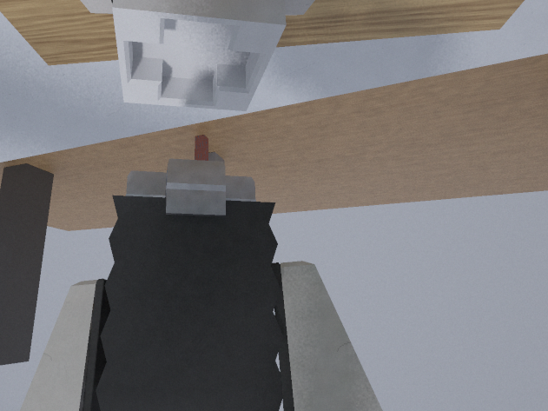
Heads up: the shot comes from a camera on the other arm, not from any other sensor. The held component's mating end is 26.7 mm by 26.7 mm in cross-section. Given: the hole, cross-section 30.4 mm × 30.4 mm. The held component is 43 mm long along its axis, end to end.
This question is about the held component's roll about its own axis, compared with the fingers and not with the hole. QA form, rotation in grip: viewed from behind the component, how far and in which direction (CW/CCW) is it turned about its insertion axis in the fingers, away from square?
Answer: 24.5° CW
